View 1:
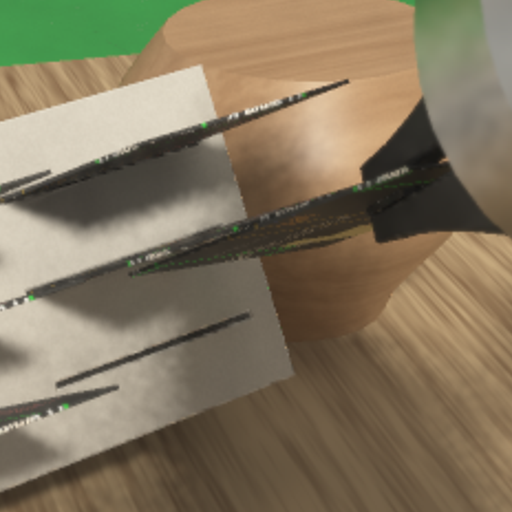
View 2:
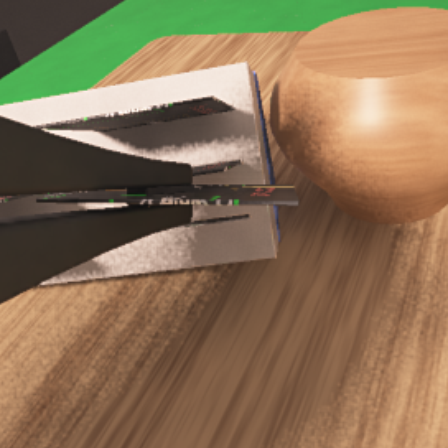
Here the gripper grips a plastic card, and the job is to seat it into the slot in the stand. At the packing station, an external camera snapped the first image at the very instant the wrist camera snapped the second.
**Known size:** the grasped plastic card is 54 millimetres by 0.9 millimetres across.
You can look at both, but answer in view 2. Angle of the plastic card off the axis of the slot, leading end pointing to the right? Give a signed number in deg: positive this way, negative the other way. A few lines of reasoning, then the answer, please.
Leading end at [216, 185]
50 mm back along its center line: [192, 192]
If it were straight, that would be at [191, 201]
The difference has a component of 1.5 px to the right
At about 3.71 px/mm, that's 1.5 / 3.71 = 0.4 mm
Its back end leans asin(0.4 / 50) = 0° that way
Answer: 0
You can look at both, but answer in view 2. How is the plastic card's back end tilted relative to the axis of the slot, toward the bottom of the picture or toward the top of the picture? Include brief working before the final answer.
Leading end at [216, 185]
50 mm back along its center line: [192, 192]
If it were straight, that would be at [191, 201]
The difference has a component of 9.0 px toward the top of the picture
At about 3.75 px/mm, that's 9.0 / 3.75 = 2.4 mm
Its back end leans asin(2.4 / 50) = 3° that way, so its leading end points toward the bottom of the picture
Answer: Up
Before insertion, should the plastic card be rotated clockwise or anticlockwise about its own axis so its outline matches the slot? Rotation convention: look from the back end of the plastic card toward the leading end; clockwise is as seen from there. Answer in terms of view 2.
Anticlockwise
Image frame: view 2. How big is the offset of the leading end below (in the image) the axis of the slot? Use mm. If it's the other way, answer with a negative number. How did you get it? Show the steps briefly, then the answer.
Leading end at [216, 185], slot at [178, 225]
Gap along the axis ≈ 10.0 mm
Pushed straight in, it lands at [219, 183]
Its miss has a component of 42.7 px toward the top of the picture
Scale that way ≈ 2.64 px/mm
Offset = 42.7 / 2.64 = 16.2 mm
Answer: -16.2
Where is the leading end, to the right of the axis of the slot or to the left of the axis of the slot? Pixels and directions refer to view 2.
Right
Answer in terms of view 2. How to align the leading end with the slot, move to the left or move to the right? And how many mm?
15.8 mm left
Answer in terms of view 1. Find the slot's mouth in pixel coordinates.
[156, 348]
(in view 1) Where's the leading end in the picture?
[228, 259]
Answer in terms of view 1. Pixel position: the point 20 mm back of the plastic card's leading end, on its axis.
[286, 238]
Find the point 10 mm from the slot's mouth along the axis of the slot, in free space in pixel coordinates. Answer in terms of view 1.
[183, 343]
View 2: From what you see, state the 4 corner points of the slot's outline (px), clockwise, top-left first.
[112, 232], [246, 214], [247, 218], [113, 235]
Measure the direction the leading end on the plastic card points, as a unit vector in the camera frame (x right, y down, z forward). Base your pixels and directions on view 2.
[0.15, 0.00, 0.99]
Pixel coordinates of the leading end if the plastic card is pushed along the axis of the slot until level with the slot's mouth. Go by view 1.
[201, 267]
